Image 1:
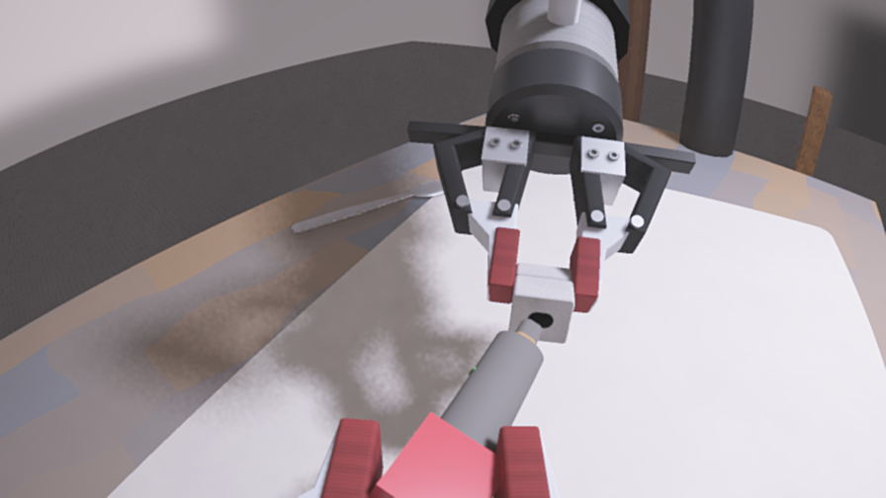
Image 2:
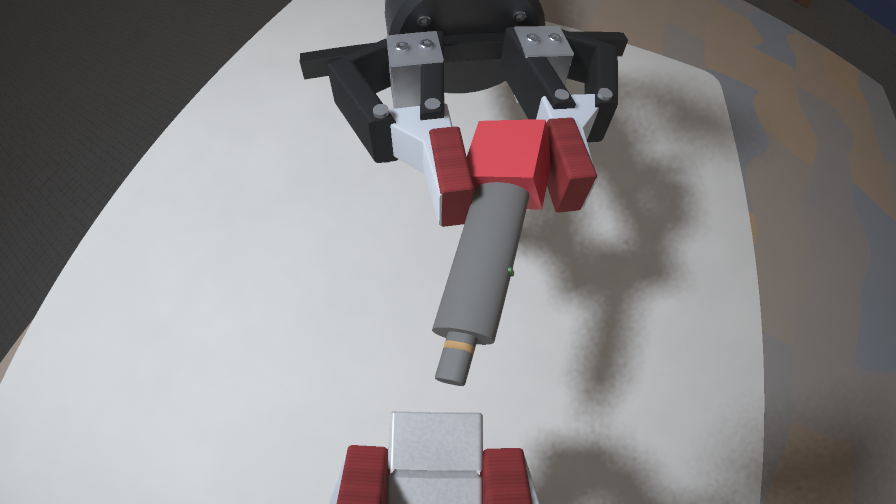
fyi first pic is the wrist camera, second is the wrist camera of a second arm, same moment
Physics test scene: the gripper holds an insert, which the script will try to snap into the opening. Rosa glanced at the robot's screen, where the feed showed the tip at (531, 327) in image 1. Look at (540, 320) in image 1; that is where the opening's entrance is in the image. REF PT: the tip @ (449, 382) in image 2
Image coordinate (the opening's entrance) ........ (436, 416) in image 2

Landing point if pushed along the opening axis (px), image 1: (532, 313)
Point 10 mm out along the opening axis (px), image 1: (539, 338)
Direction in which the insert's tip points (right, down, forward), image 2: [-0.27, 0.85, -0.45]
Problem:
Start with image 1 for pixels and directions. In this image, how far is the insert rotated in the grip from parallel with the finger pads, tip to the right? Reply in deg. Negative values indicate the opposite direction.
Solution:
+25
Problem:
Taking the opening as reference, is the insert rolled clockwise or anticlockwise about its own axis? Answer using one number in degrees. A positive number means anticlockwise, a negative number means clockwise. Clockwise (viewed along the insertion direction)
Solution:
-21
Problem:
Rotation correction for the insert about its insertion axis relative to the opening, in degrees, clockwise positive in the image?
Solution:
-21
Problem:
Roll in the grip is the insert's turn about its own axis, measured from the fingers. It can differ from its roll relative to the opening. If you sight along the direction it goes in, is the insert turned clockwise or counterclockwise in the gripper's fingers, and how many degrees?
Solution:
Clockwise, 21 degrees
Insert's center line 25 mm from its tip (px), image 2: (476, 286)
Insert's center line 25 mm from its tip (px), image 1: (503, 376)
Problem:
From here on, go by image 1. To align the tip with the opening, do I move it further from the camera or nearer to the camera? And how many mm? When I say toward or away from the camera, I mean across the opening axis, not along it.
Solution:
2 mm further
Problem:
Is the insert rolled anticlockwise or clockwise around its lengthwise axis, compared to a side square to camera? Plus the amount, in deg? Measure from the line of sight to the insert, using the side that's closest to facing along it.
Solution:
5 degrees clockwise
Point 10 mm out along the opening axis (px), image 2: (436, 374)
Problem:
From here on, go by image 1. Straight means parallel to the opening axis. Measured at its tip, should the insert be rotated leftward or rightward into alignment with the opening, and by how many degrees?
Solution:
Leftward, 15°
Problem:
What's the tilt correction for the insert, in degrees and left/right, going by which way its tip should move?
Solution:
15° left
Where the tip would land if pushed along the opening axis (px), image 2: (449, 415)
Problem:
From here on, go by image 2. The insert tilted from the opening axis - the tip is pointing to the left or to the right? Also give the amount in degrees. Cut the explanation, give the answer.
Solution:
15 degrees left
